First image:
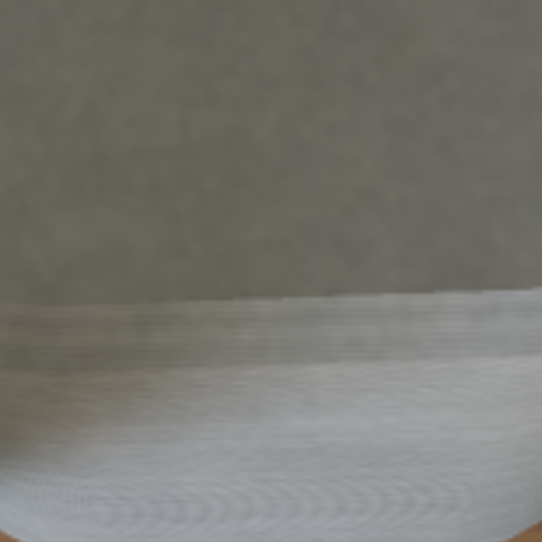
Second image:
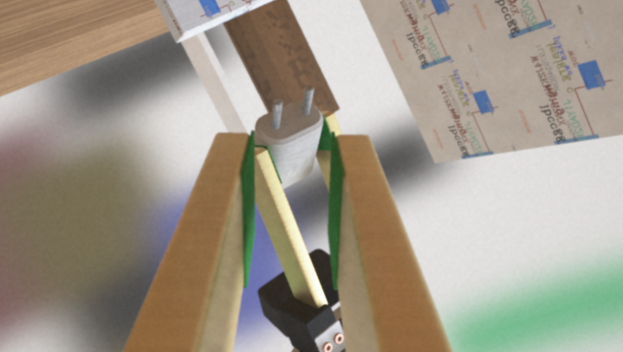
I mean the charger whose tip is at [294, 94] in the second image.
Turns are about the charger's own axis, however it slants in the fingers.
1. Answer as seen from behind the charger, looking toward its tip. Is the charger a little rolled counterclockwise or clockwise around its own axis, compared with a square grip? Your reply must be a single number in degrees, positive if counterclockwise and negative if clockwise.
3

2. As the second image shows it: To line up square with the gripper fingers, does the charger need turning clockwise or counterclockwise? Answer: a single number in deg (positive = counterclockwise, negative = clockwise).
3

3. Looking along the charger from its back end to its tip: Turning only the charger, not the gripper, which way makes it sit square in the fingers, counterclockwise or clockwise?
Clockwise

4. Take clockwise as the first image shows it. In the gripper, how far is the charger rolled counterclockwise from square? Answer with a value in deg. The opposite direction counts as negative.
3
